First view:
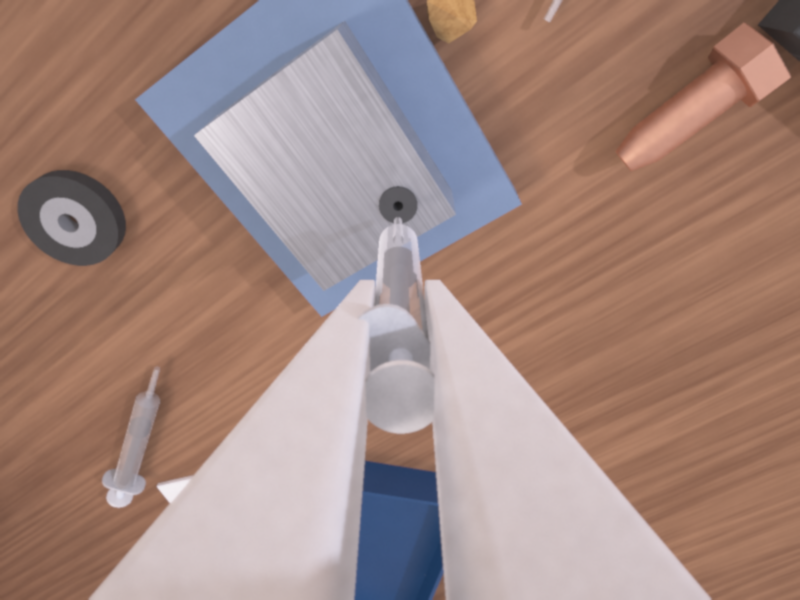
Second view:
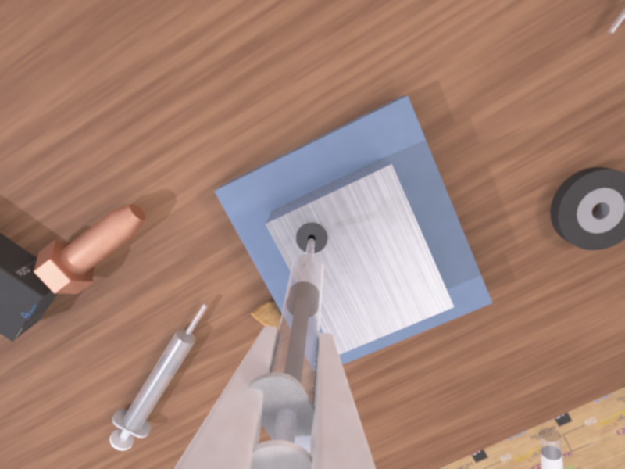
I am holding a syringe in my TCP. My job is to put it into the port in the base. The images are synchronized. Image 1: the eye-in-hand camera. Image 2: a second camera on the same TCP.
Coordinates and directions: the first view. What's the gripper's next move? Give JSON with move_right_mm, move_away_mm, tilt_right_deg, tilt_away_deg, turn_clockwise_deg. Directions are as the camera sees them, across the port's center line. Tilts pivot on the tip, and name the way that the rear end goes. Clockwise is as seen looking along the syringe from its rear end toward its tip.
{"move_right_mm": -0.2, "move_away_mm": -1.7, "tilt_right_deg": -1, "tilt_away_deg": 8, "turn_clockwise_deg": 0}
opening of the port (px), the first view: (398, 206)
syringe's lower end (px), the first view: (397, 221)
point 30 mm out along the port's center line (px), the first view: (396, 240)
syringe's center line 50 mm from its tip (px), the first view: (398, 270)
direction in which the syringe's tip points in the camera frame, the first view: [-0.01, -0.41, 0.91]
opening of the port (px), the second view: (311, 238)
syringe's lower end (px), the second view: (311, 241)
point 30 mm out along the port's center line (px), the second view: (310, 260)
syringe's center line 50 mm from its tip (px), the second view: (302, 302)
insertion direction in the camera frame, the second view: [0.02, -0.28, 0.96]
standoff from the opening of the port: 10.2 mm
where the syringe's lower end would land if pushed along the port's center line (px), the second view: (312, 235)
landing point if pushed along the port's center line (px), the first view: (398, 210)
